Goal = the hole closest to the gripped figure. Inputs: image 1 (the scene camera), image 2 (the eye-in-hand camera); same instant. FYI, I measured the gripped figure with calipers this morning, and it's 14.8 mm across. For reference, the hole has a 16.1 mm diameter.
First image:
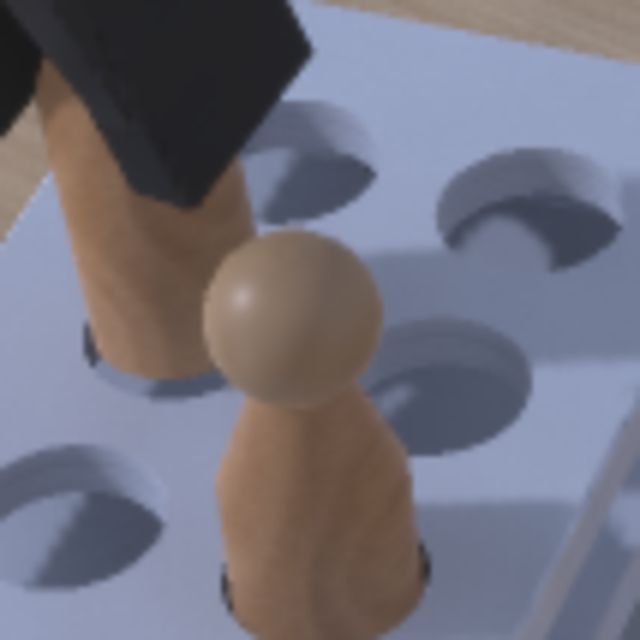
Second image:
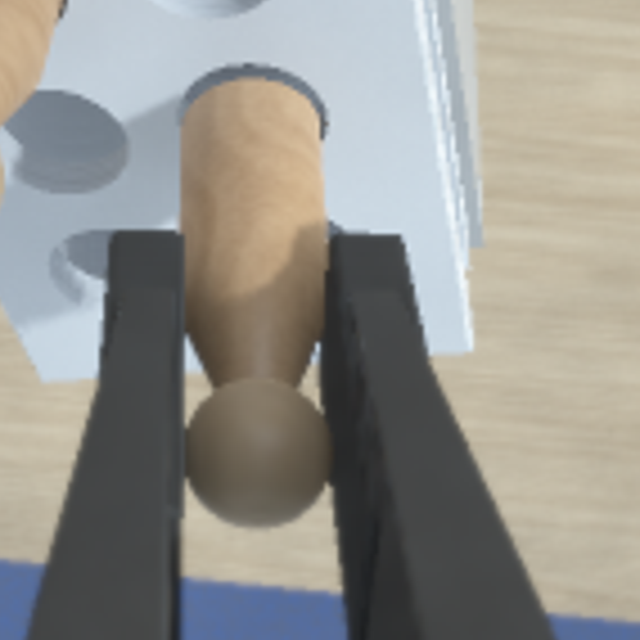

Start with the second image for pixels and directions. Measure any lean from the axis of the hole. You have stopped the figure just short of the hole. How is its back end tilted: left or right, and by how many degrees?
Right, 5°

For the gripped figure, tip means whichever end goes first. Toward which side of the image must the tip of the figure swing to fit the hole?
Right

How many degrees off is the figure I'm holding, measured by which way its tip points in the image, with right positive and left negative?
-5°
